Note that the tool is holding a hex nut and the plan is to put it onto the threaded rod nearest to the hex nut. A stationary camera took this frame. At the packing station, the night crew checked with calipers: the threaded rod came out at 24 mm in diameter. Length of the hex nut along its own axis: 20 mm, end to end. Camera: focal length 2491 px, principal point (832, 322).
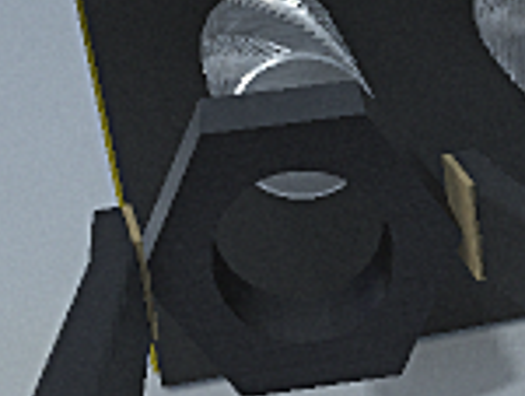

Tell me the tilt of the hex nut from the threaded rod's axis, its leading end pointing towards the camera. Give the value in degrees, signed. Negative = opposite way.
-1

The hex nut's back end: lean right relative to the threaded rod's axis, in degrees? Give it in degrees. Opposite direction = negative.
-4

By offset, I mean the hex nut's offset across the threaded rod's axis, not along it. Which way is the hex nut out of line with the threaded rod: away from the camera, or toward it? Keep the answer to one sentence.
It is out of line away from the camera.

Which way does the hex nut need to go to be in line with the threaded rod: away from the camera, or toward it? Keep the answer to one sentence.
It needs to go toward the camera.

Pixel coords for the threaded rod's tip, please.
(302, 127)

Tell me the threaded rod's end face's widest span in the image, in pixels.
143 px

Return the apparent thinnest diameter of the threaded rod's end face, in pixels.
136 px

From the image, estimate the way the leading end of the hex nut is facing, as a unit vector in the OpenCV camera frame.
[-0.23, -0.32, 0.92]

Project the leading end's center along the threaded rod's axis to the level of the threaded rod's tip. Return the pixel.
(282, 172)

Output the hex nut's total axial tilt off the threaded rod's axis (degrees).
4 deg

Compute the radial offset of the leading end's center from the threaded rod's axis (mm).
8 mm
